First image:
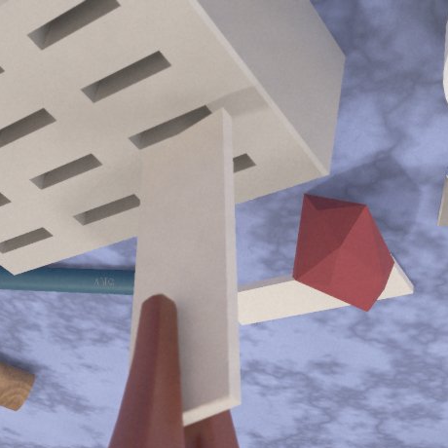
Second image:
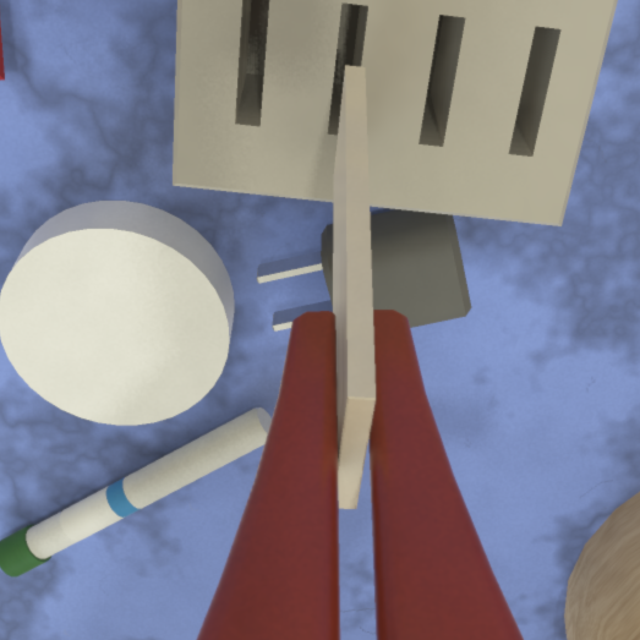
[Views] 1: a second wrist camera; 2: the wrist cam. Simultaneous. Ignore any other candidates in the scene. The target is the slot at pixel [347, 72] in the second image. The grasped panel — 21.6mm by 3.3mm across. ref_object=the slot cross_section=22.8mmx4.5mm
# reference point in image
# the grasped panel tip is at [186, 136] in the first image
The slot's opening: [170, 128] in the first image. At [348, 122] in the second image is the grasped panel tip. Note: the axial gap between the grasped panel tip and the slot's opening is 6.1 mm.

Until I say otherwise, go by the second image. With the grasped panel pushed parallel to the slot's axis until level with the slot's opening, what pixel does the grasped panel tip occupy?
[348, 110]
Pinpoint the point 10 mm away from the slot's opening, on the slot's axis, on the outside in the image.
[348, 90]
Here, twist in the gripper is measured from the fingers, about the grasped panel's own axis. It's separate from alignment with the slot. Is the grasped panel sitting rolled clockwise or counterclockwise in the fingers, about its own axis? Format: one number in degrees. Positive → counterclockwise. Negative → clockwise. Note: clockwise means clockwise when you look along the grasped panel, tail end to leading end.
-6.7
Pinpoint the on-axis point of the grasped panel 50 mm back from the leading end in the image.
[350, 327]
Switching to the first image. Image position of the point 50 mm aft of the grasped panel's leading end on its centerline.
[182, 313]
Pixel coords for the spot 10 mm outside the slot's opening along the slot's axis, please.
[162, 161]
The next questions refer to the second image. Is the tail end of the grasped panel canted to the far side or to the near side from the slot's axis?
far side
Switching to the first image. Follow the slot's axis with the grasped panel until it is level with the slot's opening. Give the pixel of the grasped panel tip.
[191, 116]
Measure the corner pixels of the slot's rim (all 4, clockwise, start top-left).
[127, 137], [205, 104], [217, 118], [139, 150]
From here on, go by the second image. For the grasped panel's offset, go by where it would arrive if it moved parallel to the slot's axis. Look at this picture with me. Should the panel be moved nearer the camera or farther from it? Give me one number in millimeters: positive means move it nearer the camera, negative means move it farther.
+6.7 mm
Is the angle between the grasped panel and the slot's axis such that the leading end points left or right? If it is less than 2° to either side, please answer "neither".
neither
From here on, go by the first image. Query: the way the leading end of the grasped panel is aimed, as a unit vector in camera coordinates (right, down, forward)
[0.01, -0.80, 0.60]
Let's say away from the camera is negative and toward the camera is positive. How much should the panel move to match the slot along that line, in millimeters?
-5.6 mm
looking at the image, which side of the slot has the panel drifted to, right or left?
right
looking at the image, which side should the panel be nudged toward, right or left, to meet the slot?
left
